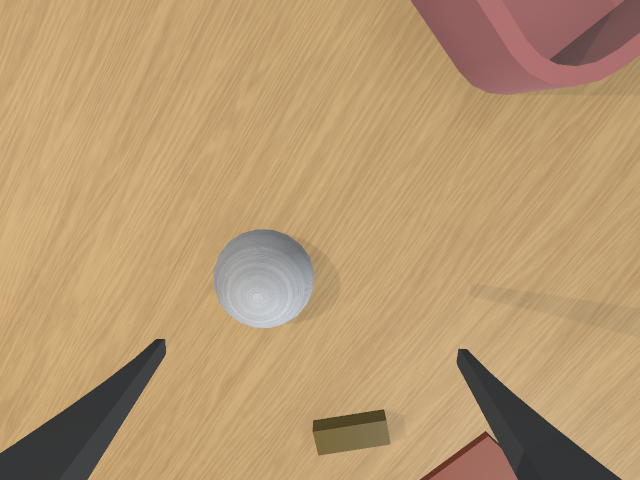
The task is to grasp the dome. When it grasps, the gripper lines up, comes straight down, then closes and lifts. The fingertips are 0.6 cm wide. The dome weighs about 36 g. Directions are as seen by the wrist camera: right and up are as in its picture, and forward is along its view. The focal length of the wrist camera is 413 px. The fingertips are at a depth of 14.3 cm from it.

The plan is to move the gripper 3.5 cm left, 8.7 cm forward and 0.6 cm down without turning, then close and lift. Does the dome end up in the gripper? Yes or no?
No
